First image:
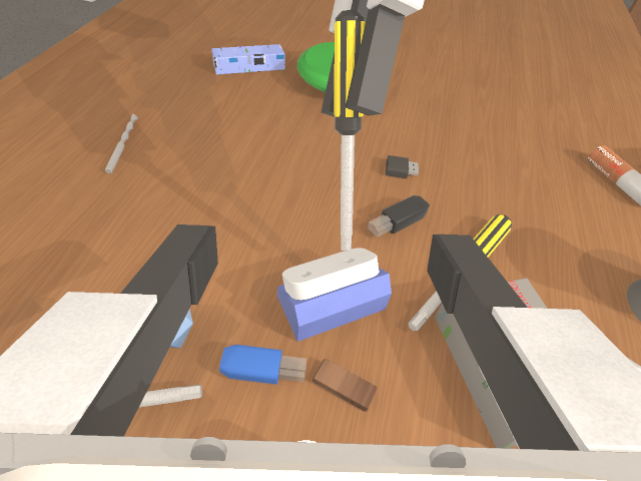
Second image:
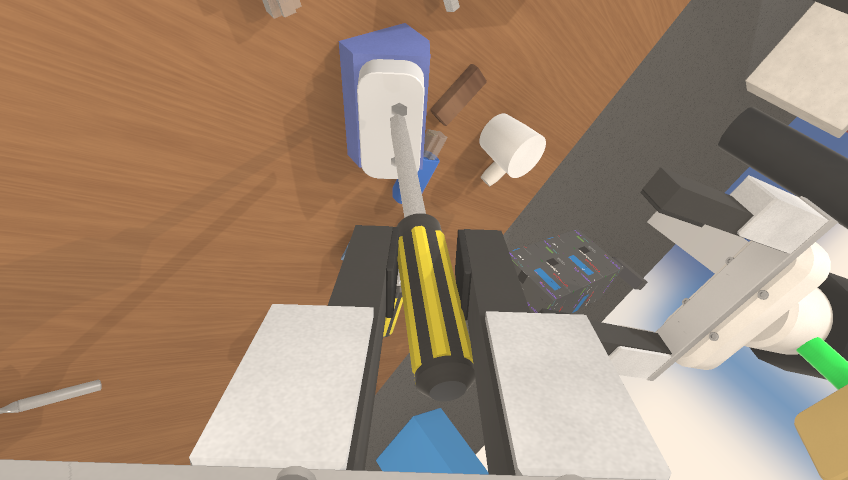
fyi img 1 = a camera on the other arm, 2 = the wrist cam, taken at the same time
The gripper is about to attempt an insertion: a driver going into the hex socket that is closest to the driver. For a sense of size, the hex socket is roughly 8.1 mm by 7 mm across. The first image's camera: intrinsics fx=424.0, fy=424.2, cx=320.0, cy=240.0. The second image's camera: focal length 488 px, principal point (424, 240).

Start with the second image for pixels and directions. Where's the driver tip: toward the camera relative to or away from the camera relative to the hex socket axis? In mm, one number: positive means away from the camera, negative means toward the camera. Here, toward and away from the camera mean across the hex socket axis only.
0.4
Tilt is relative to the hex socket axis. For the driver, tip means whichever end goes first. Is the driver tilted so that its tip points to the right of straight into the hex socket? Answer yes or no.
no
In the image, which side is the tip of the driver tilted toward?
Left
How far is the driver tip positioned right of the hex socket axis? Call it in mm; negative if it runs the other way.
-0.6
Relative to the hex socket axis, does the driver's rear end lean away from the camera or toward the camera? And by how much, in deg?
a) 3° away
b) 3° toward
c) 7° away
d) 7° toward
d
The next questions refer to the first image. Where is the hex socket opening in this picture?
(348, 260)
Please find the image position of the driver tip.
(346, 249)
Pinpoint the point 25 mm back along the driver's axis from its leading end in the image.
(346, 211)
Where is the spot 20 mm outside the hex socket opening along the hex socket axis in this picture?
(344, 230)
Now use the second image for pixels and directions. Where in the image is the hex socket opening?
(399, 110)
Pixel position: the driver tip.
(397, 121)
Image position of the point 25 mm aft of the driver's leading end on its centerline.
(403, 151)
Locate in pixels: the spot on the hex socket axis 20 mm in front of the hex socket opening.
(398, 138)
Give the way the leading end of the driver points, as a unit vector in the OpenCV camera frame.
[-0.13, -0.67, 0.73]
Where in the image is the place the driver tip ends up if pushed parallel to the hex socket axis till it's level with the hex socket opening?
(397, 111)
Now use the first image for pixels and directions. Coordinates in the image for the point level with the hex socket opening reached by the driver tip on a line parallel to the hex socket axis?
(347, 260)
